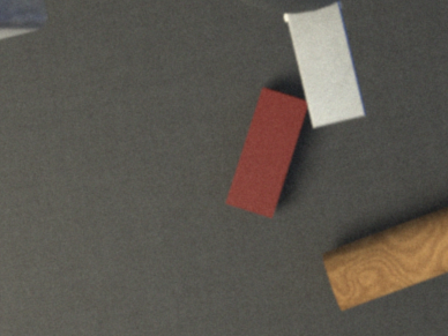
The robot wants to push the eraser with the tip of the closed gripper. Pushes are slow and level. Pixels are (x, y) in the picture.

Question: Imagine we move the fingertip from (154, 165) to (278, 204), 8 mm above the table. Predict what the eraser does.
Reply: It slides, and turns counterclockwise by about 40° (seen from above).
